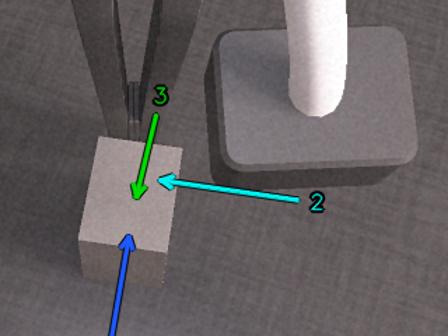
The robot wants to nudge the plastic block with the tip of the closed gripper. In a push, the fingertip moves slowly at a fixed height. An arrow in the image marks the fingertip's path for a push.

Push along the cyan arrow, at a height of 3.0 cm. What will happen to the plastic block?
It slides, and turns counterclockwise by about 15° (seen from above).
